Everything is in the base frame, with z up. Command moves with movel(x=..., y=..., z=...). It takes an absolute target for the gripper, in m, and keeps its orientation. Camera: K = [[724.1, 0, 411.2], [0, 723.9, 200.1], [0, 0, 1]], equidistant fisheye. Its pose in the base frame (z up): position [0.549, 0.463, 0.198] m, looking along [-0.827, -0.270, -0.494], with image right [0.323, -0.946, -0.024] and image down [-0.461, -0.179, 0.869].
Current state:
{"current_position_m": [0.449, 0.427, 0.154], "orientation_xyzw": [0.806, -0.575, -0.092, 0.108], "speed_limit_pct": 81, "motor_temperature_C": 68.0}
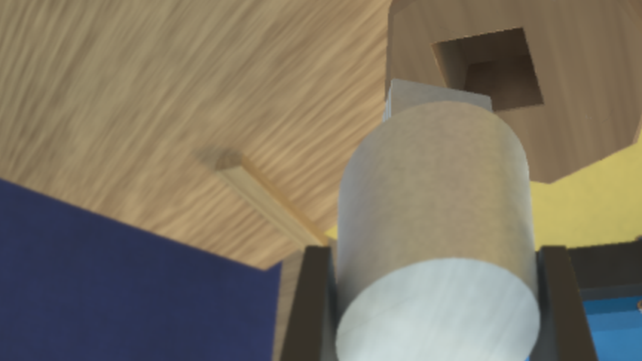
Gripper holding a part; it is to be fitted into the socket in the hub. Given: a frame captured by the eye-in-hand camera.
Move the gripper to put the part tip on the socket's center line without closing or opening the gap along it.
movel(x=0.455, y=0.419, z=0.155)
